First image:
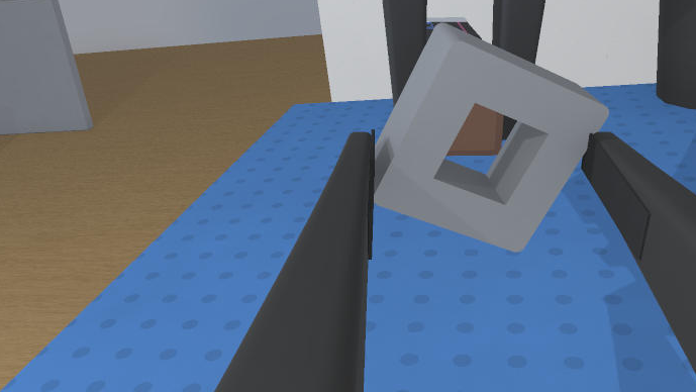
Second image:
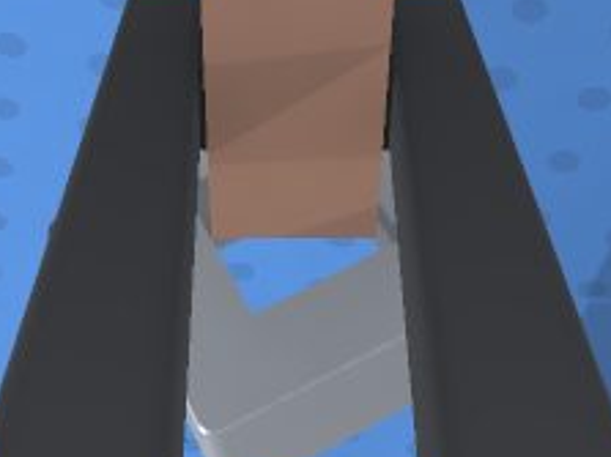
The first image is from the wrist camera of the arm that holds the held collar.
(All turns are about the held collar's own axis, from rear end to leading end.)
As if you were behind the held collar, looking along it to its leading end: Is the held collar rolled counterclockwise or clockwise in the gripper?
clockwise

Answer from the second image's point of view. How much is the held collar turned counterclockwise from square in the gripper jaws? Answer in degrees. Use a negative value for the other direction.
+26

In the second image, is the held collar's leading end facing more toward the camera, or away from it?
toward

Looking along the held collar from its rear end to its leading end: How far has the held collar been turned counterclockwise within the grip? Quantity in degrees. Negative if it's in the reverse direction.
-26

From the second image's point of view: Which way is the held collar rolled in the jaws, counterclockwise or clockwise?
counterclockwise
